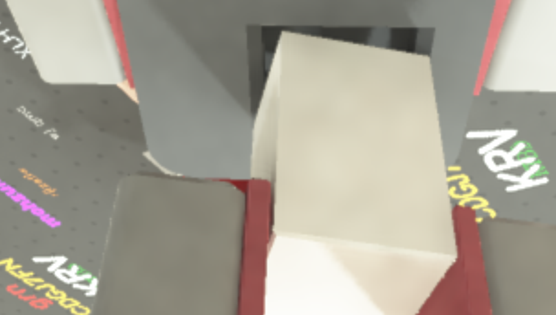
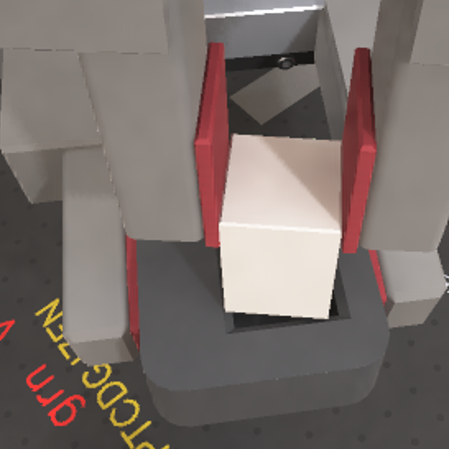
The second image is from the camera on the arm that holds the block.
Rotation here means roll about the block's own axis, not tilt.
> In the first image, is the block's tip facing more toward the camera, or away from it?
Away
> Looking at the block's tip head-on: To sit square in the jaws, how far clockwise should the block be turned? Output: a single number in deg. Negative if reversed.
2
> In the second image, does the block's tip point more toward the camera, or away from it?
Away
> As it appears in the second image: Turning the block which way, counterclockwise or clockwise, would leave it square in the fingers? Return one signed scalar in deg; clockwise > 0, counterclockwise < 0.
-2
